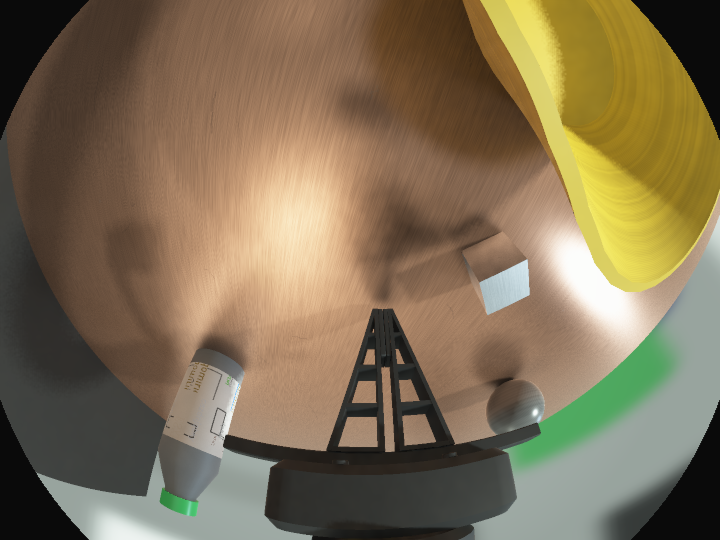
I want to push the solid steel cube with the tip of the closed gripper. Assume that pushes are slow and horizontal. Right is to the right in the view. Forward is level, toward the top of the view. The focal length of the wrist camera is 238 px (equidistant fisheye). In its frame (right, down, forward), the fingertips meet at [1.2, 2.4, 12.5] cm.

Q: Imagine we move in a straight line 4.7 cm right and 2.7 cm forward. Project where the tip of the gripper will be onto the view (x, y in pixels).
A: [478, 275]

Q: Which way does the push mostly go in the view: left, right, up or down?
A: right

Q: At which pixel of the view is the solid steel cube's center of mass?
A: [496, 272]

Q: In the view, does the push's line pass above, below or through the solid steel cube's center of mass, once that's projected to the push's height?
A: Through it

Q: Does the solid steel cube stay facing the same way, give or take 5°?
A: Yes.
